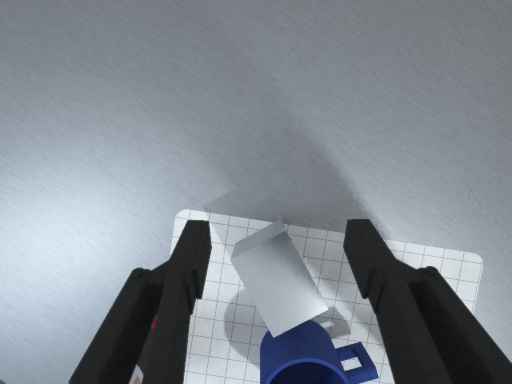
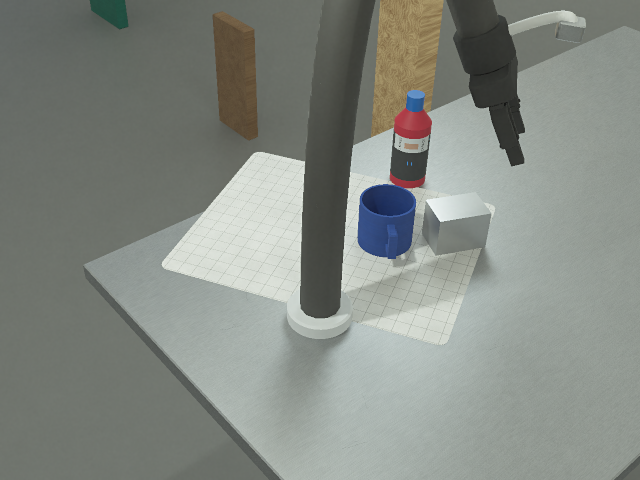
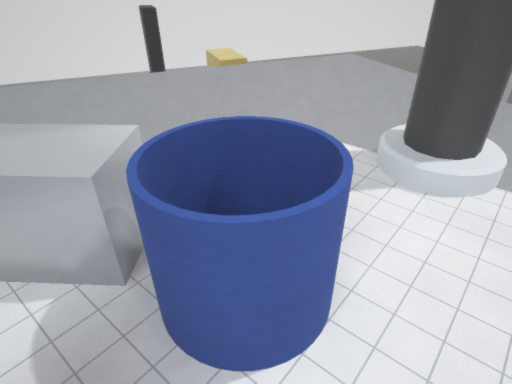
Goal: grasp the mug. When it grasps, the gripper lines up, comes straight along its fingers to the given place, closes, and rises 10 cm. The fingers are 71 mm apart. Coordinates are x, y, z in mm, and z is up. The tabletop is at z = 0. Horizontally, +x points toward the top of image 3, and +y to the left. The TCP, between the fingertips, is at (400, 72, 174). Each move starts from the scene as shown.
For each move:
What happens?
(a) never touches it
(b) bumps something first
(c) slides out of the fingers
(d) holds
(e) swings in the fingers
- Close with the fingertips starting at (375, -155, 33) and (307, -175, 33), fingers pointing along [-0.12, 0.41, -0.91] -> a
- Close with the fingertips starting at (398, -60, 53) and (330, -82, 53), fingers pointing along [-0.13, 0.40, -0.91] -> d
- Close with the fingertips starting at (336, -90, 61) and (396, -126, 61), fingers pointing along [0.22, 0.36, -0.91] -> d
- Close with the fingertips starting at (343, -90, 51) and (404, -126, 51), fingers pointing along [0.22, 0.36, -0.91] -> d
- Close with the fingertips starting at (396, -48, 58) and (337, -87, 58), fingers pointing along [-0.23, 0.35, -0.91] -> d
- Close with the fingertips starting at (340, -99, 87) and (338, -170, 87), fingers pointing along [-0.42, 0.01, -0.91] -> a
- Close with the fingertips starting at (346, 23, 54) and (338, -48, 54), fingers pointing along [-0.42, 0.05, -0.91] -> b
